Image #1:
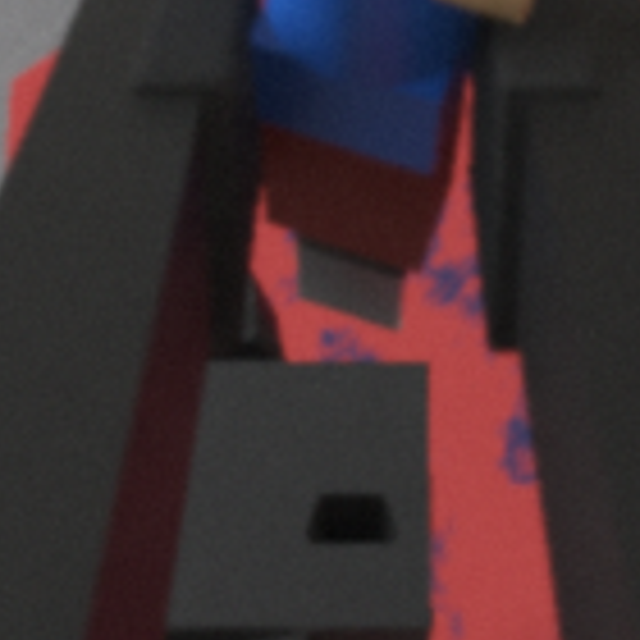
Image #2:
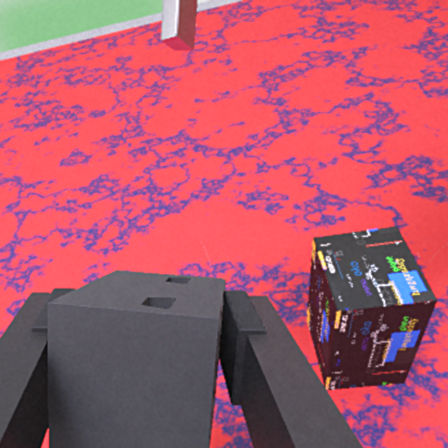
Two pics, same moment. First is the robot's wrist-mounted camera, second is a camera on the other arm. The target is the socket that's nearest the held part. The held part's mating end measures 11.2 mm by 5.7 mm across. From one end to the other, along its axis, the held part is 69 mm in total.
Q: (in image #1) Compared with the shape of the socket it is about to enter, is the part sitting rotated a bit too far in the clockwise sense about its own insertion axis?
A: Yes

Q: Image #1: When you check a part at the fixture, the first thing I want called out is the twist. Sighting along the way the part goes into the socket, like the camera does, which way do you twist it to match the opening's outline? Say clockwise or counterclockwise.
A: counterclockwise

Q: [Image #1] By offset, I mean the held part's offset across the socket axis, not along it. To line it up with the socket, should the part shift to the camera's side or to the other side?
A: the camera's side

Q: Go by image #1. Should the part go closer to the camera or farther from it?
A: Closer

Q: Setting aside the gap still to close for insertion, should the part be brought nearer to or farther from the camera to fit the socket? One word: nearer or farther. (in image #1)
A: nearer
